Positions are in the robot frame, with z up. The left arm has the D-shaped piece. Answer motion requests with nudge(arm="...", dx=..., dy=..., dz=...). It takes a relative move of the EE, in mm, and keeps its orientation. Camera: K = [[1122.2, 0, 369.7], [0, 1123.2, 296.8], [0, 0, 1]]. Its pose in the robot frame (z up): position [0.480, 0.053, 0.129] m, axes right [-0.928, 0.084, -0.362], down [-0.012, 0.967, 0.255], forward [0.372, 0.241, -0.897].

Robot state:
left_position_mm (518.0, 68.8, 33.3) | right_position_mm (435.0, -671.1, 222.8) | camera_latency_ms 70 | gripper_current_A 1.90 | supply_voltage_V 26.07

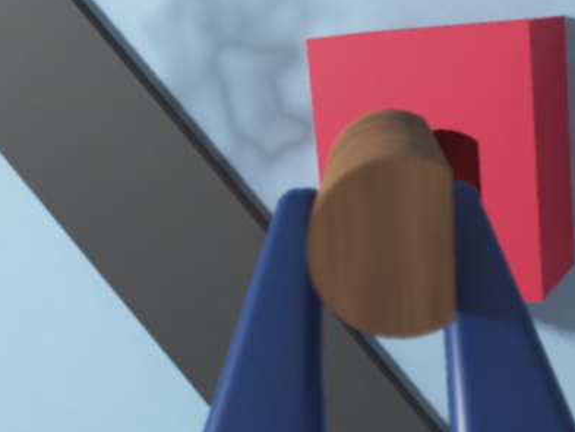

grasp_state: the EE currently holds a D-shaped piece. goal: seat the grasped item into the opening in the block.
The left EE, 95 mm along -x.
nudge(arm="left", dx=-95.0, dy=0.0, dz=0.0)
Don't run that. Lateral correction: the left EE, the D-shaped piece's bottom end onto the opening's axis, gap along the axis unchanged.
nudge(arm="left", dx=0.8, dy=5.5, dz=0.0)
